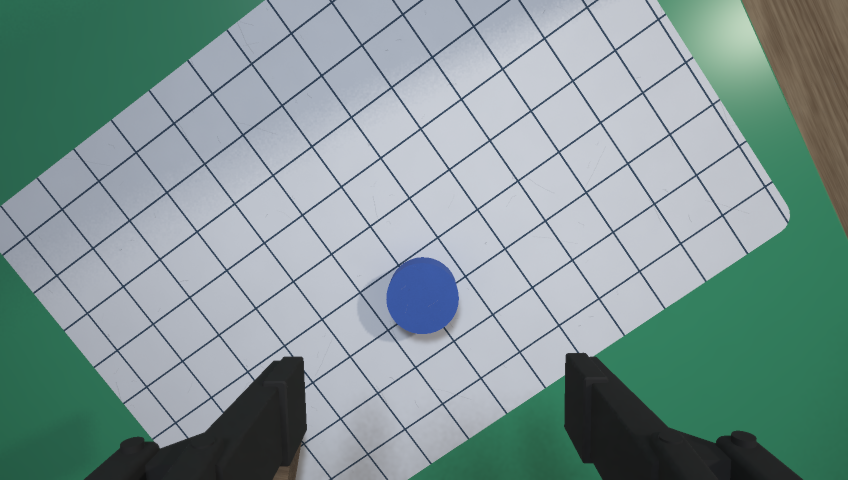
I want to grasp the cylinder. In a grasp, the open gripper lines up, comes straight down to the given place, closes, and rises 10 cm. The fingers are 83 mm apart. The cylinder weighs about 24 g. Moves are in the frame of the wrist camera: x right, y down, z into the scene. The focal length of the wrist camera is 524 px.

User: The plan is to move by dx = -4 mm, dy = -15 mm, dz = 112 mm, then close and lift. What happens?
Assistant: The fingers miss it, and close on air.

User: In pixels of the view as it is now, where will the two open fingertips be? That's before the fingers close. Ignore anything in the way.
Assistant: (345, 304) and (500, 301)

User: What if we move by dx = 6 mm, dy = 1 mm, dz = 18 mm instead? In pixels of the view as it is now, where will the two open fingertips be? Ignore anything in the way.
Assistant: (334, 381) and (567, 379)

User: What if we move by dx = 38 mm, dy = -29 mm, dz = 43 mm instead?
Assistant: (423, 292) and (630, 289)

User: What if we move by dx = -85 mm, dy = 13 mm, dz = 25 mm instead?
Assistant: (90, 409) and (314, 406)

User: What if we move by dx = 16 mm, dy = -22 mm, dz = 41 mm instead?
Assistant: (367, 309) and (575, 306)
